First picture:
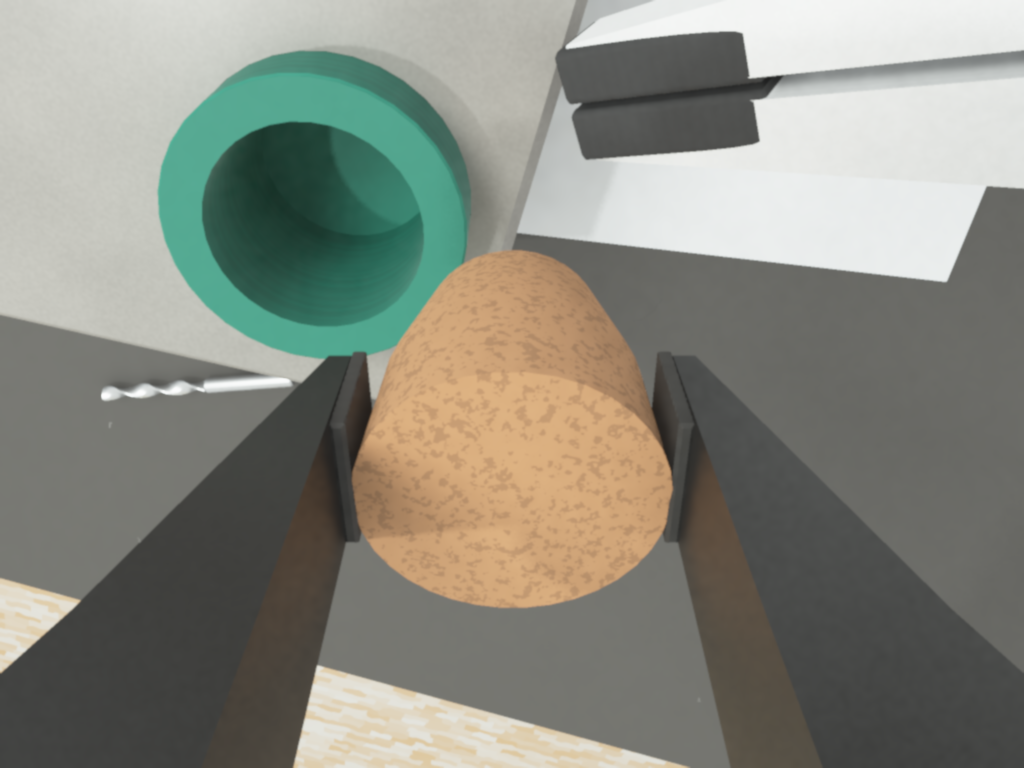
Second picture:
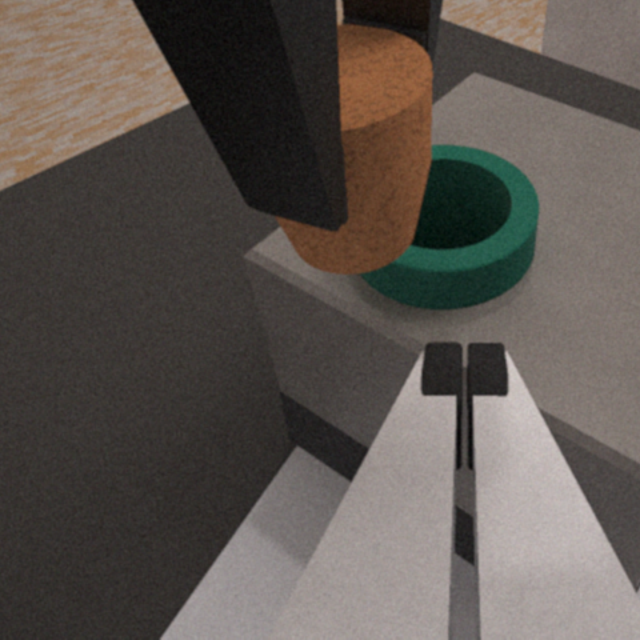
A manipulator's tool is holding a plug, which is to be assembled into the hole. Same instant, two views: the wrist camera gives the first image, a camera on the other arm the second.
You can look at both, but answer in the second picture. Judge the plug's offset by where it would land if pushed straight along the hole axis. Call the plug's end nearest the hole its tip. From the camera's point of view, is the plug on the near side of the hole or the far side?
The near side.

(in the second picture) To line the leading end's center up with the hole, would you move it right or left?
Right

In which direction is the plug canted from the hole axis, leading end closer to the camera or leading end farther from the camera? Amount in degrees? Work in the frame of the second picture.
1° closer
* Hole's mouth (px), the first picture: (313, 231)
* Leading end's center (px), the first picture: (513, 328)
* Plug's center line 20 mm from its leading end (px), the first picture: (512, 411)
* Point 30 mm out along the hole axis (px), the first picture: (266, 330)
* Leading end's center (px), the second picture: (353, 230)
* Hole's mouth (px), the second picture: (442, 201)
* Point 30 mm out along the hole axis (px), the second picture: (441, 96)
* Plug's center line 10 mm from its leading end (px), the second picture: (348, 192)
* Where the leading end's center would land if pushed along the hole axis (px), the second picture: (360, 280)
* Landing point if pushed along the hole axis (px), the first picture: (513, 280)
